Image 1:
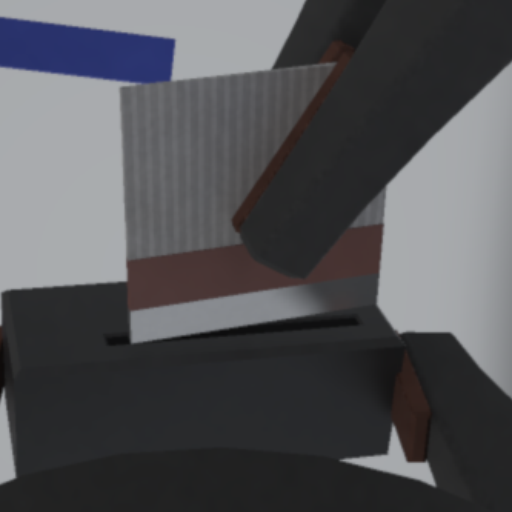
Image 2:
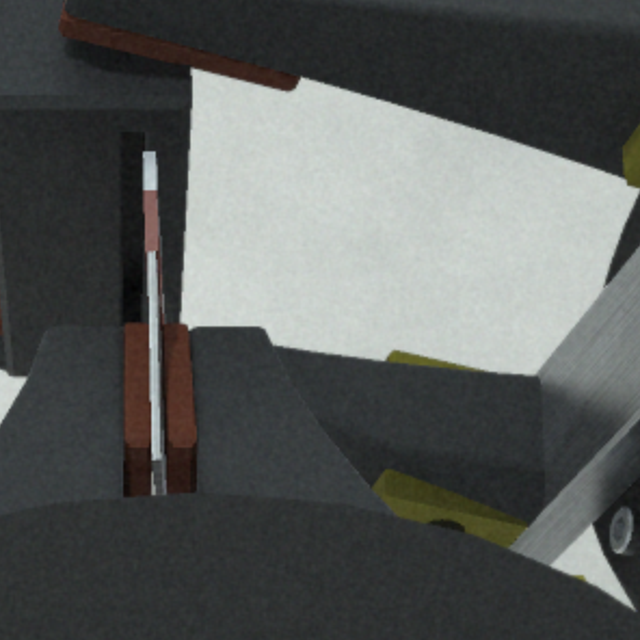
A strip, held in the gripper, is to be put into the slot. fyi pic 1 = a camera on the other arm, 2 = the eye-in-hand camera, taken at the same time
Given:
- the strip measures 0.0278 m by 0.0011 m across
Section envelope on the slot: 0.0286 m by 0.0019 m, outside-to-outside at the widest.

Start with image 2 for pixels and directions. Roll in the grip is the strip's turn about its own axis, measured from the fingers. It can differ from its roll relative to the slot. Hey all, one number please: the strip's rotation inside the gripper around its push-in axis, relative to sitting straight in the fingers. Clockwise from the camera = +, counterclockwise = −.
-3°
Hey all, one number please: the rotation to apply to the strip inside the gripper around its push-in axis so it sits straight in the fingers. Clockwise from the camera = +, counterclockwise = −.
3°
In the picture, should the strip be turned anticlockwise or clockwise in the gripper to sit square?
clockwise
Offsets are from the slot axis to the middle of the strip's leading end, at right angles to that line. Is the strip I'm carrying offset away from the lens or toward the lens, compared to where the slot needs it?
It's offset toward the lens.
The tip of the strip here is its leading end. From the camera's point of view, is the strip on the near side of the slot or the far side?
The near side.
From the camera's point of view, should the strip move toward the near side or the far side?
Toward the far side.
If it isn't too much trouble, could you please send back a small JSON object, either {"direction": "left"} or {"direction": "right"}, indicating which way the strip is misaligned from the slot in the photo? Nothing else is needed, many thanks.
{"direction": "right"}
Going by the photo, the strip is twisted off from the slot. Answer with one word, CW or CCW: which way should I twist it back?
CW
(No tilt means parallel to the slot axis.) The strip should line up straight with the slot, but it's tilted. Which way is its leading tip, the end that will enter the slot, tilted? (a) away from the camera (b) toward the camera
b
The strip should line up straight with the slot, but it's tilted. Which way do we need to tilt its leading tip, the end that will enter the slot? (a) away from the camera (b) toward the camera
a
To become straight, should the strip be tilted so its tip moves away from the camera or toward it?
It should be tilted so its tip moves away from the camera.
